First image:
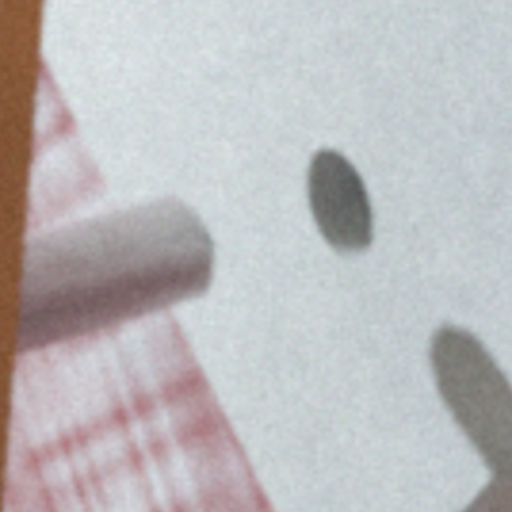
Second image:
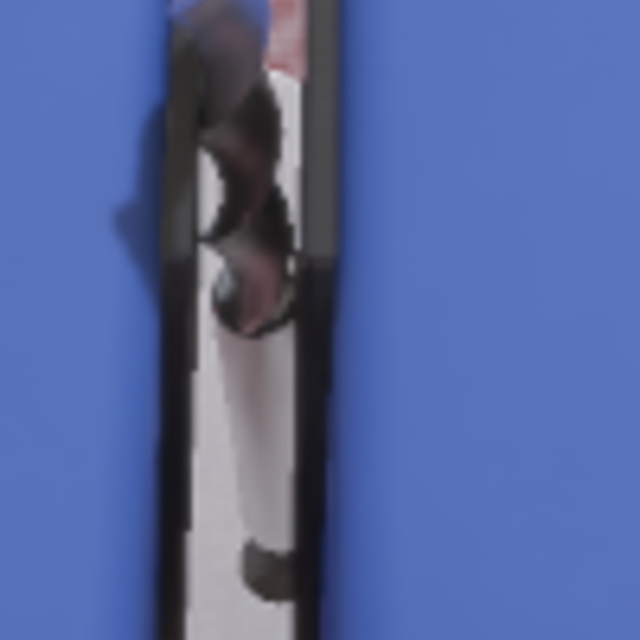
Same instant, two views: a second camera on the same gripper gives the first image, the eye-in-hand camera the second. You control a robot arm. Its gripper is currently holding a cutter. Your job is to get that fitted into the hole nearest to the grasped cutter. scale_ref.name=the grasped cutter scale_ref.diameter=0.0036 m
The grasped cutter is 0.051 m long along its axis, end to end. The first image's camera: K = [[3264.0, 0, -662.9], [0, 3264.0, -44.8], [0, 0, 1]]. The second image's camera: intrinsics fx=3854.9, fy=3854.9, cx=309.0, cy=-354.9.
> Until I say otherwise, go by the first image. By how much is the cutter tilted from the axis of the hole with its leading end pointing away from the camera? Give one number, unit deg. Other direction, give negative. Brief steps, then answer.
If it were straight, the cutter would be seen about 63° from end-on
It's seen about 65° from end-on
Its back end leans 65 - 63 = 2° away from the camera, so its leading end points towards the camera
Answer: -2
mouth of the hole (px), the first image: [339, 204]
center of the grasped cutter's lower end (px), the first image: [192, 241]
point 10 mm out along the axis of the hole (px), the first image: [68, 273]
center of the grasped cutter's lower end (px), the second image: [282, 516]
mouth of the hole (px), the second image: [280, 563]
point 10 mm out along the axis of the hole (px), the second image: [284, 477]
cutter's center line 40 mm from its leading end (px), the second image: [229, 89]
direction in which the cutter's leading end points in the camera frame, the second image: [0.04, 0.57, 0.82]
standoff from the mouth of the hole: 5.5 mm
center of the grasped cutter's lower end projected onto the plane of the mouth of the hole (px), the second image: [280, 562]
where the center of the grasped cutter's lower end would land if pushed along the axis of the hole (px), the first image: [339, 204]
